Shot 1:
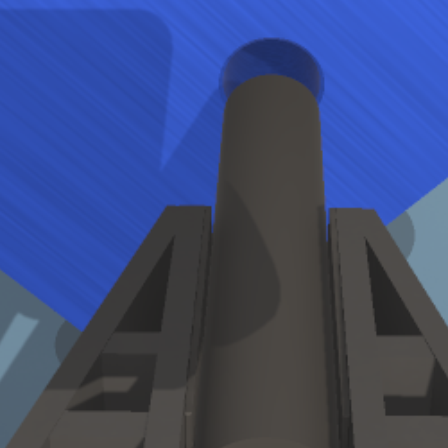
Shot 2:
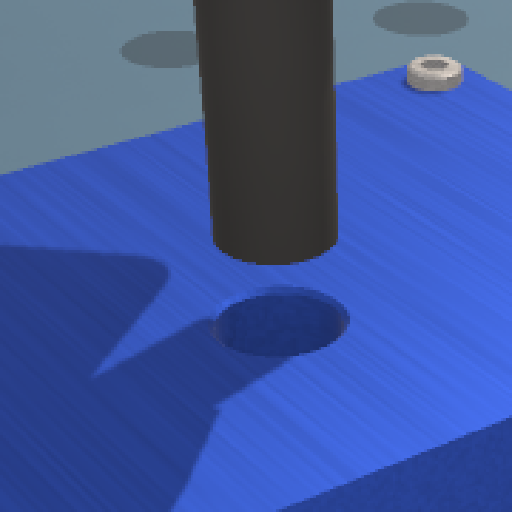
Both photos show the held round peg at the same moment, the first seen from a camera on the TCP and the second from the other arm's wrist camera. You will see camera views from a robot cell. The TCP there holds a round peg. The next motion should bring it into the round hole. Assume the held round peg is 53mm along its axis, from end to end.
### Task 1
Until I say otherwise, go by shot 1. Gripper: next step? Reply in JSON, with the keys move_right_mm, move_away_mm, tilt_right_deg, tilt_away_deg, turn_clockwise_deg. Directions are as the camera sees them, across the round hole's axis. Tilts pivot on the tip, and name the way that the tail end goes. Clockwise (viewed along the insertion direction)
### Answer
{"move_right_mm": -0.1, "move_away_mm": 0.4, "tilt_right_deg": 0, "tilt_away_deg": 0, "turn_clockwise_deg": 0}
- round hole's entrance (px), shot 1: (271, 84)
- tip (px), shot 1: (271, 116)
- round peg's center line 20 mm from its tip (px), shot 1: (270, 221)
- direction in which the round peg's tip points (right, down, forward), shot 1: [0.01, -0.41, 0.91]
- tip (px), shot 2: (276, 235)
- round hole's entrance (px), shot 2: (278, 320)
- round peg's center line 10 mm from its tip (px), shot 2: (270, 124)
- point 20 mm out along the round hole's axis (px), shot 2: (267, 103)
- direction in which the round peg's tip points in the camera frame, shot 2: [-0.02, 0.76, 0.65]
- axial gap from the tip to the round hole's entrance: 8 mm
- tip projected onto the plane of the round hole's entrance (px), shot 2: (280, 318)
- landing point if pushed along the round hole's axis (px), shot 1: (272, 82)
